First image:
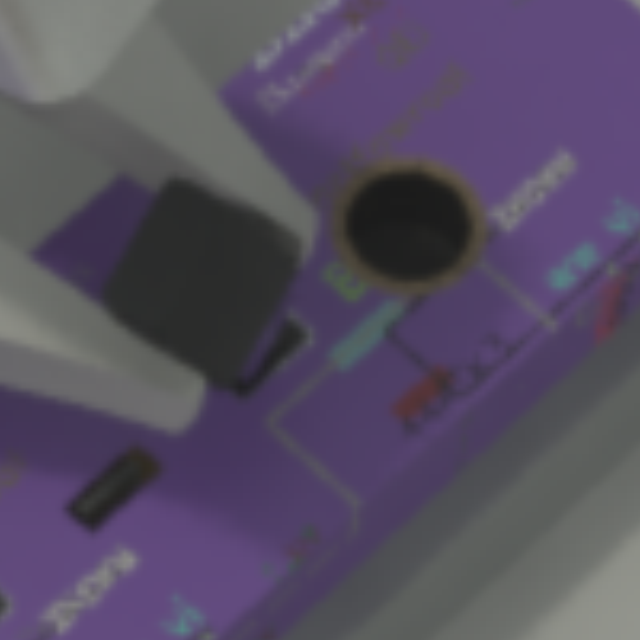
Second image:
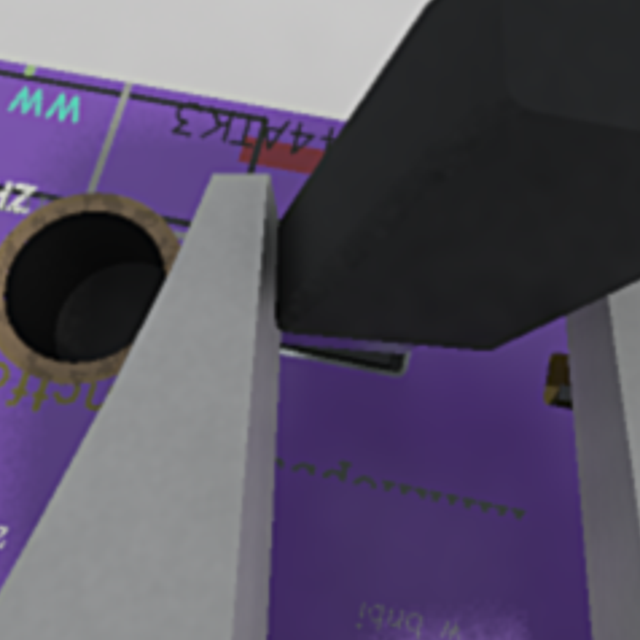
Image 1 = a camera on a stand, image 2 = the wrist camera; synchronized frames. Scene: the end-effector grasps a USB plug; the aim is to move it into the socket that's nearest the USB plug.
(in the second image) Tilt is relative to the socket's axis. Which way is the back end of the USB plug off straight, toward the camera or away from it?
Toward the camera, by 8°.

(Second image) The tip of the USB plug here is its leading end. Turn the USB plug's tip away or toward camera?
toward

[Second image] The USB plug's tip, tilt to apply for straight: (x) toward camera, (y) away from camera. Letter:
x

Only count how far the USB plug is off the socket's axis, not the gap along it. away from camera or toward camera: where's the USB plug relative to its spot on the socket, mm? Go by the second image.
toward camera, 0.8 mm

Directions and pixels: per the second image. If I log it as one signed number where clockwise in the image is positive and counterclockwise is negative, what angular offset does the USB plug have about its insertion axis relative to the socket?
-12°

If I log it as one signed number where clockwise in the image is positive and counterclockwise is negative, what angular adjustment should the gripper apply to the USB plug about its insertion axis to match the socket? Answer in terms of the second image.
12°

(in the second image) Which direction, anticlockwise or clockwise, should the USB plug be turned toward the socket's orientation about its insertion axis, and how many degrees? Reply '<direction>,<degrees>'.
clockwise,12

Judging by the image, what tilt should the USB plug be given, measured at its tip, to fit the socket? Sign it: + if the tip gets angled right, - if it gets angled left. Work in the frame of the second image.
19°
